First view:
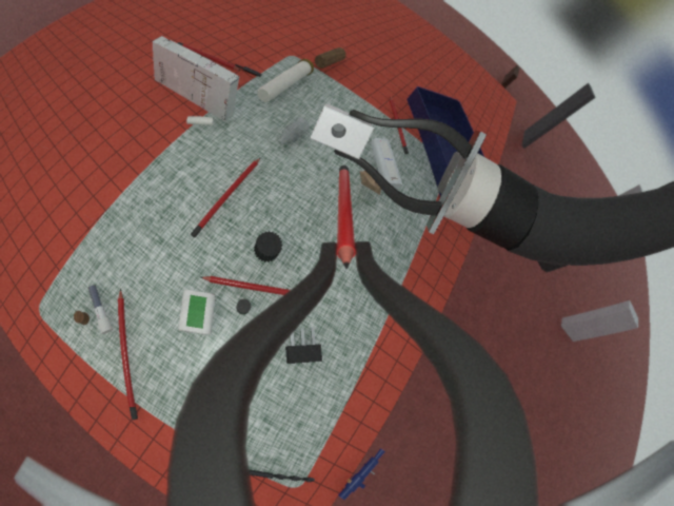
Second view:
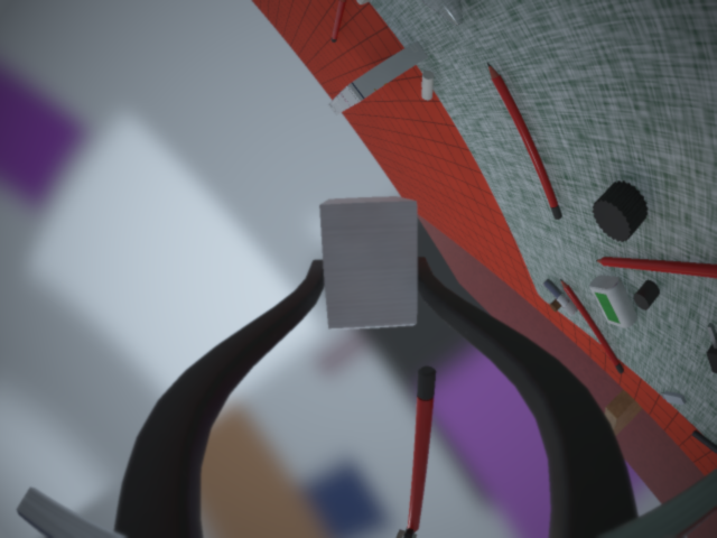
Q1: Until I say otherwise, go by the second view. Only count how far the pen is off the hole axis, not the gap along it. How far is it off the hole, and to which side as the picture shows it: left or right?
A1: 24.6 mm to the right

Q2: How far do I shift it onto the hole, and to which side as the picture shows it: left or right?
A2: 24.6 mm to the left

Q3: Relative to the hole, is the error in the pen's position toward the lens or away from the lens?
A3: Toward the lens

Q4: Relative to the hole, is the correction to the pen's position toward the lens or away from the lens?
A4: Away from the lens
